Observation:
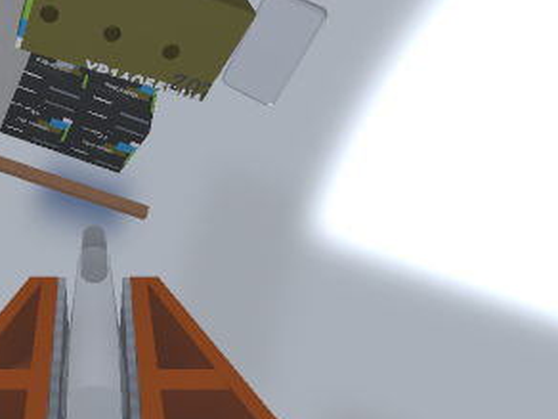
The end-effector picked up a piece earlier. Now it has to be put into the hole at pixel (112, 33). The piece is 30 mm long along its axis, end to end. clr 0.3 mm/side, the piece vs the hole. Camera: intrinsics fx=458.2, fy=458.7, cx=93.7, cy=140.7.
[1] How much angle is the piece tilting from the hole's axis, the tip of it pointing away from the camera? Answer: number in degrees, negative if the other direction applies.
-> 15
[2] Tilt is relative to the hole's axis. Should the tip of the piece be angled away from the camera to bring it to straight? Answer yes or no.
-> no
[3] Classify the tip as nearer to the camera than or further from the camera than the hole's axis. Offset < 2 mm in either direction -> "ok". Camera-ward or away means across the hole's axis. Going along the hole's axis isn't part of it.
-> Further
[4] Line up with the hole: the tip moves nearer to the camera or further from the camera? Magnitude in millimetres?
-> 4 mm nearer
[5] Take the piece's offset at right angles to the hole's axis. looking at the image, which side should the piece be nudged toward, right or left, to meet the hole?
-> right
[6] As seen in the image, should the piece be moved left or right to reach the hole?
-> Right
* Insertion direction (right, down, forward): [-0.02, -0.66, 0.75]
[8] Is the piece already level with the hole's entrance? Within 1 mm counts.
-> No
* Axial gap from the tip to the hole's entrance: 59 mm
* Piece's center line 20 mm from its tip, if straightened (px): (97, 354)
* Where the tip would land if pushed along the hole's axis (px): (89, 50)
